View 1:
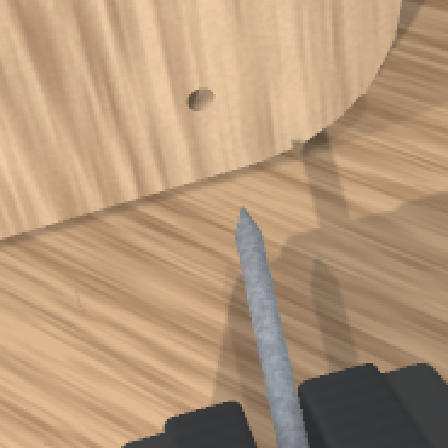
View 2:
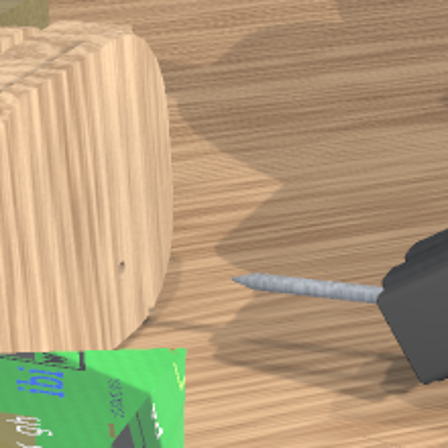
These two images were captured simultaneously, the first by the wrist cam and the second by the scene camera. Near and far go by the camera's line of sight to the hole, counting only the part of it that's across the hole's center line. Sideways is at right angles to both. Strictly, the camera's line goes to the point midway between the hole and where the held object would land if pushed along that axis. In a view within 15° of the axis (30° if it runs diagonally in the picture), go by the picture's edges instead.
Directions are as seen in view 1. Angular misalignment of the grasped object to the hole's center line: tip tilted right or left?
right
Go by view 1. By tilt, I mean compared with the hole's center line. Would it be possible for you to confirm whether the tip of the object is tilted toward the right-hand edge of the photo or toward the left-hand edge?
It is tilted toward the right-hand edge.
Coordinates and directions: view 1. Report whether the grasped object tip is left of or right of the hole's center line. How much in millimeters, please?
0.6 mm right
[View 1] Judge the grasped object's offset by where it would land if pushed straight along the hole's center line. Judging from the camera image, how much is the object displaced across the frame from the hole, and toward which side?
0.6 mm toward the right
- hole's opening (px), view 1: [200, 99]
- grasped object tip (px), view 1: [242, 208]
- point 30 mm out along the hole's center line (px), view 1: [257, 270]
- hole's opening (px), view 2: [121, 271]
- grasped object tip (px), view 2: [231, 278]
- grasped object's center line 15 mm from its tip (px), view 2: [310, 287]
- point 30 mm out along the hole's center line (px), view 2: [284, 284]
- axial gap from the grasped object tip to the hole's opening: 20.1 mm
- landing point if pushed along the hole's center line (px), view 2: [123, 270]
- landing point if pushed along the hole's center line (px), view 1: [205, 98]
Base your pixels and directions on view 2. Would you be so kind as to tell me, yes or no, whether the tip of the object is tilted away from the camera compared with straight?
Yes
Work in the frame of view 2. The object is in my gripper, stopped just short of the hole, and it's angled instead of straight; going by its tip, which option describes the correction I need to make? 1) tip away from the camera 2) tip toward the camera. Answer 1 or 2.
2
